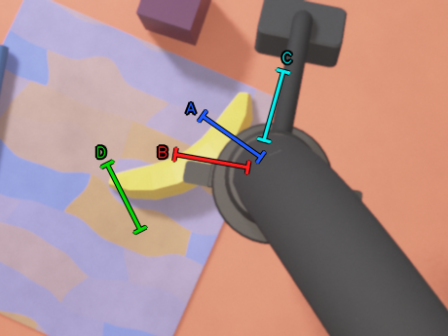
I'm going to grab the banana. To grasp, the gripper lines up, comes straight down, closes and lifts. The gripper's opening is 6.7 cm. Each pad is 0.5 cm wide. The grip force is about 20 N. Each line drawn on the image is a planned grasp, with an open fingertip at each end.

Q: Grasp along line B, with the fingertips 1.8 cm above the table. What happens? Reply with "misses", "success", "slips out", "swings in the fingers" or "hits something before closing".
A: slips out
